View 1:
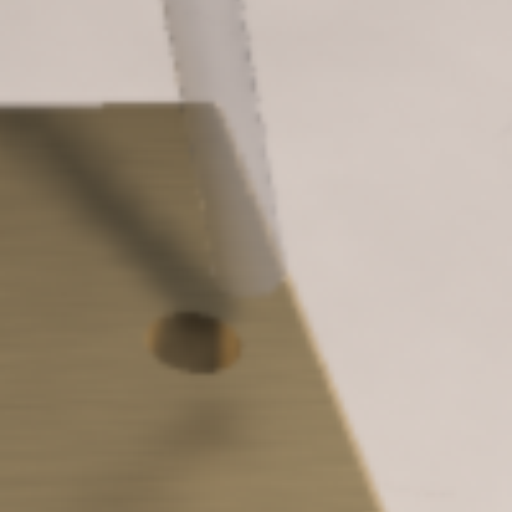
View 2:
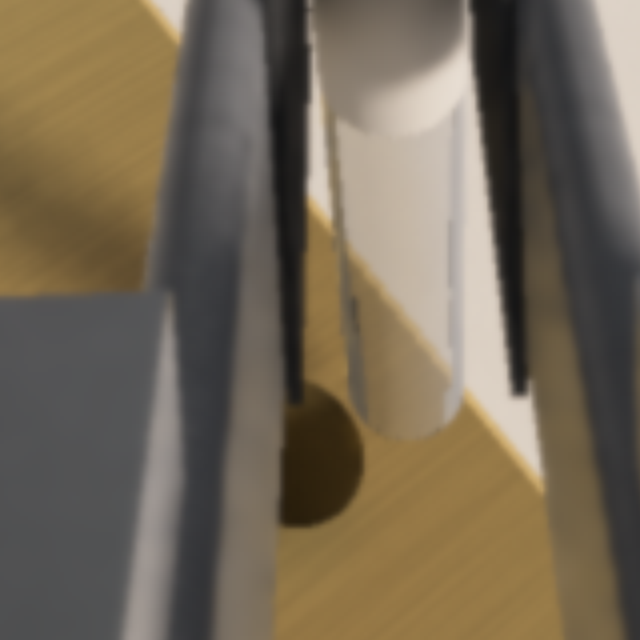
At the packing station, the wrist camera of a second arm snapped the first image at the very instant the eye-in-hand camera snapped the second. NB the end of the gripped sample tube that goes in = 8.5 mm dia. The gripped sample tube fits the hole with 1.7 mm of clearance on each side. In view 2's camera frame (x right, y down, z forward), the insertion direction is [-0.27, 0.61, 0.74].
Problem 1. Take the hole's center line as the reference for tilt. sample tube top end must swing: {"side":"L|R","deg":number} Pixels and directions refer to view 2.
{"side":"R","deg":18.7}
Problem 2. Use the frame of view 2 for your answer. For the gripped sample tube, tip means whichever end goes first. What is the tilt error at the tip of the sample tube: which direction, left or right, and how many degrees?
Right, 18.7°
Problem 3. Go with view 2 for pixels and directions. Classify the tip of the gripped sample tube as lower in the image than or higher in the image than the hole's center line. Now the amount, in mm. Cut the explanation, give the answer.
0.7 mm higher
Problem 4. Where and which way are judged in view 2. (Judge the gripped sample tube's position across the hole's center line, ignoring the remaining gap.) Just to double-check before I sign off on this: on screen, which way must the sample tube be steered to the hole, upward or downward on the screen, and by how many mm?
Downward, 0.7 mm
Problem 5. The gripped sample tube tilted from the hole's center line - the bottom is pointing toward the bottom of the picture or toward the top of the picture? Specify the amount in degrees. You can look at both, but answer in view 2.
2.0° up
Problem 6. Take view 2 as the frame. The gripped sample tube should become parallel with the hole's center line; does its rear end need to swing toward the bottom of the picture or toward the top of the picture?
Up
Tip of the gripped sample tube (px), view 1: (251, 281)
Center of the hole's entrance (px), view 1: (193, 342)
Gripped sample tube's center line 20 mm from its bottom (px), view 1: (224, 130)
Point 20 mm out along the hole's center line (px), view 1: (218, 210)
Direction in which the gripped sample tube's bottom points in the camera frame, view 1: [0.23, 0.84, 0.50]
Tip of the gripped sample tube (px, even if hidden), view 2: (406, 388)
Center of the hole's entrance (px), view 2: (290, 450)
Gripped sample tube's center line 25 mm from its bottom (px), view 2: (399, 243)
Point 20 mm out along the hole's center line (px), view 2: (366, 342)
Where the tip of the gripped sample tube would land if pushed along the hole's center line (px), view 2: (359, 449)
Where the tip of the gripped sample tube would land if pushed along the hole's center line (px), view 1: (236, 357)
